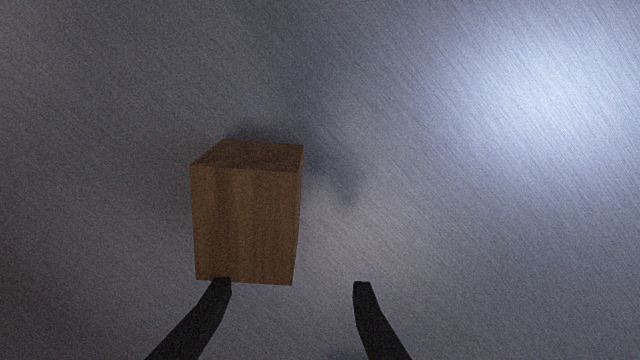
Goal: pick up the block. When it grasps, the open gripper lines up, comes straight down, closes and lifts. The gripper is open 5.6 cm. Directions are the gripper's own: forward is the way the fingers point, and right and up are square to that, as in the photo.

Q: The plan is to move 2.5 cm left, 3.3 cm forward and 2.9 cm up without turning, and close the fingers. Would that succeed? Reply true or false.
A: true

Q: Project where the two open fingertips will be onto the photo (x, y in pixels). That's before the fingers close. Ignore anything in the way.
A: (197, 199) and (304, 202)

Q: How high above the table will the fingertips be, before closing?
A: 1.7 cm

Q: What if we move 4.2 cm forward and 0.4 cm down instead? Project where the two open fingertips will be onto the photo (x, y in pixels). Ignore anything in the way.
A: (250, 246) and (346, 249)

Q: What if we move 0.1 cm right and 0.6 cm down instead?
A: (234, 298) and (353, 301)
